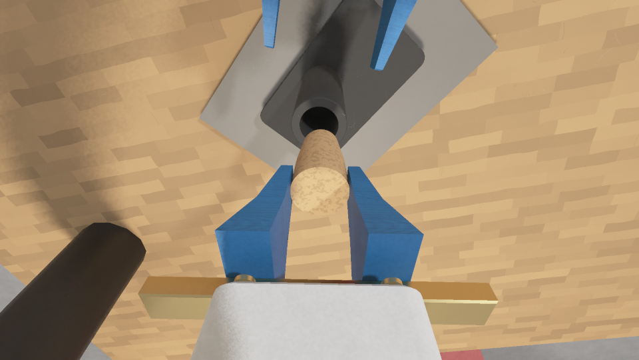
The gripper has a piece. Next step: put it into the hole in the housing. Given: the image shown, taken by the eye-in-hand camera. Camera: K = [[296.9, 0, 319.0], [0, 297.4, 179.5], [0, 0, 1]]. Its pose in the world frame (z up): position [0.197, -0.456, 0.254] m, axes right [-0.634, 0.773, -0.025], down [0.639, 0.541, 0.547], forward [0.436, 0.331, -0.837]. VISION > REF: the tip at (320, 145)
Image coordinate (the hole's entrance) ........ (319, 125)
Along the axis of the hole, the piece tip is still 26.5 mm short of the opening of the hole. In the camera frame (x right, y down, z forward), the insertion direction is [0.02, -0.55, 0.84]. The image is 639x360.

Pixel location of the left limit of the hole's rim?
(299, 124)
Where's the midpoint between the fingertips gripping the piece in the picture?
(320, 177)
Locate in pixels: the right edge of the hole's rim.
(338, 126)
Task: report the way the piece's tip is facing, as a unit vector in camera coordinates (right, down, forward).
[0.01, -0.55, 0.83]
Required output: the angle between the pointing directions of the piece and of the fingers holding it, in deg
0°
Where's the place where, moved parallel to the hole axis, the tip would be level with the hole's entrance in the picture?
(321, 124)
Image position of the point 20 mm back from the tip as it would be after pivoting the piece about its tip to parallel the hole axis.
(319, 166)
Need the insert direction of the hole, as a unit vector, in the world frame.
[0.00, 0.00, -1.00]
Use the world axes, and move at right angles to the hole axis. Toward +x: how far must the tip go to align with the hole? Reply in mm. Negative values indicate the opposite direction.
1.5
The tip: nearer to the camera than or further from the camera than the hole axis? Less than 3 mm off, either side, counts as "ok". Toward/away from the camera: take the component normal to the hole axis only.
ok
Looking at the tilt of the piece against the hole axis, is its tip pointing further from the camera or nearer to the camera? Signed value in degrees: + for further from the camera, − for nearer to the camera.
0
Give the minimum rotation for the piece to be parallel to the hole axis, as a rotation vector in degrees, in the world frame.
[1, 0, 0]
